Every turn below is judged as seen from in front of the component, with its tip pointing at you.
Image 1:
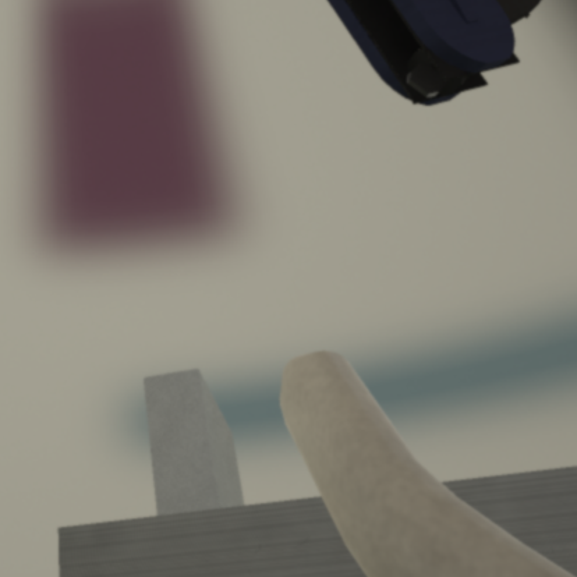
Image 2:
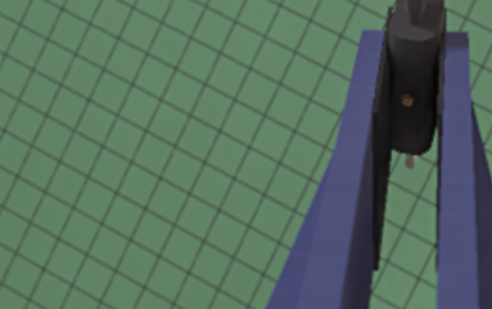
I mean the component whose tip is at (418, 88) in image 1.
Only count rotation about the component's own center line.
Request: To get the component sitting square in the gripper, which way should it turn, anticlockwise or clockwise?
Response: clockwise

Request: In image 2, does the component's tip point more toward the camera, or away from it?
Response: away

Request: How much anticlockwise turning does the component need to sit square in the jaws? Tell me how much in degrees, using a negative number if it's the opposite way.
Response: -10
